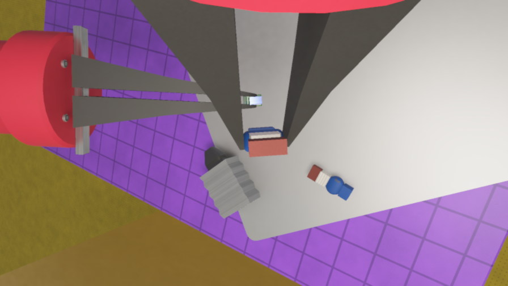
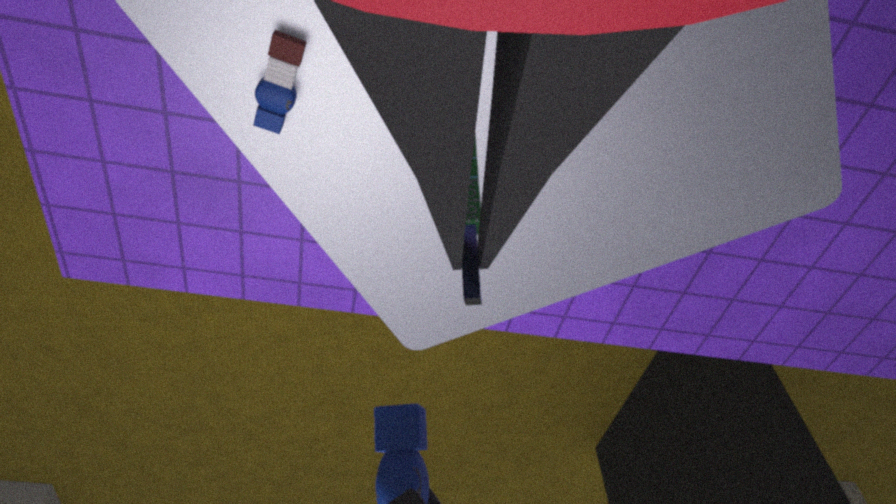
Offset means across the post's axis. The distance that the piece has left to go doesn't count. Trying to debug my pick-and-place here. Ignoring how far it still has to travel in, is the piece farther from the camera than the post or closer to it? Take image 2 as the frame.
Farther
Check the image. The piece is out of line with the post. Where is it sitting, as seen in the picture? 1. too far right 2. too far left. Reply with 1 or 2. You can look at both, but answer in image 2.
2
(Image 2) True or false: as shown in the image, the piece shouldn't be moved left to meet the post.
True
